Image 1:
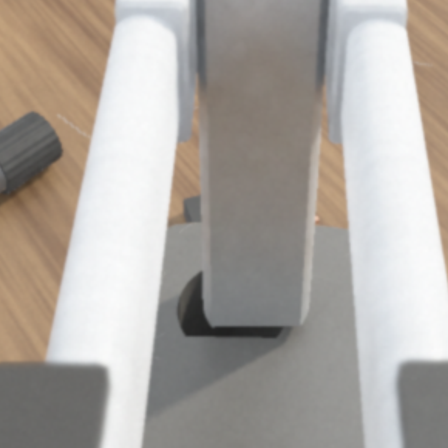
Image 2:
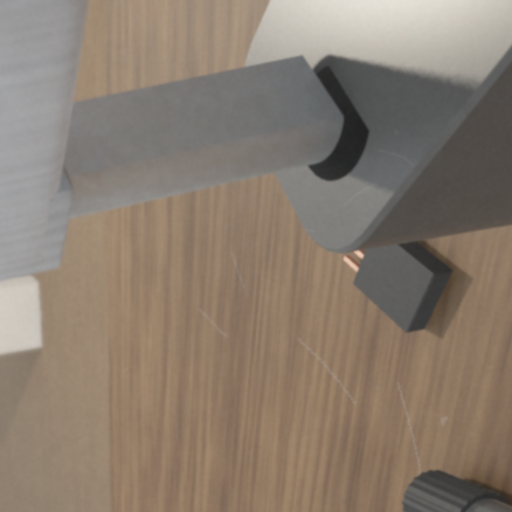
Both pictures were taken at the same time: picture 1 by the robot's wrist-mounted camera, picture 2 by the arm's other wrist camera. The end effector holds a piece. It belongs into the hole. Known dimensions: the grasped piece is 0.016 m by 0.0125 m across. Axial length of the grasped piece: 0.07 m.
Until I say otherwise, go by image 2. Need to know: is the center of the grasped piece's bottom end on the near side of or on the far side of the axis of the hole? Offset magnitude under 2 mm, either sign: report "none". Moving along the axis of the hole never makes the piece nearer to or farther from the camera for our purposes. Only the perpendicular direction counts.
Far side
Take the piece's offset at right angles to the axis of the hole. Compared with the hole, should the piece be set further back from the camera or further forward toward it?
Further forward
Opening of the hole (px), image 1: (232, 308)
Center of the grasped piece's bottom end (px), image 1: (256, 300)
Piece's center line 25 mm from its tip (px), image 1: (259, 185)
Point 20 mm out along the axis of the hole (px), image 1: (237, 225)
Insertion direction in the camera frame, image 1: [-0.10, 0.78, 0.62]
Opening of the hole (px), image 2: (332, 123)
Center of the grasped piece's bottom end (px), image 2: (310, 109)
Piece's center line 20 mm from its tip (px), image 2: (187, 136)
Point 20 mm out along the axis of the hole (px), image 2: (208, 140)
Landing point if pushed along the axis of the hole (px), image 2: (321, 108)
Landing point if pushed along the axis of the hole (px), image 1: (256, 307)
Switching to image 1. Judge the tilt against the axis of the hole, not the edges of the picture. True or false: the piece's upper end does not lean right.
true
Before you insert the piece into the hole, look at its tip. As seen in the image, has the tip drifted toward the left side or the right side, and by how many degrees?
The right side, 2 degrees
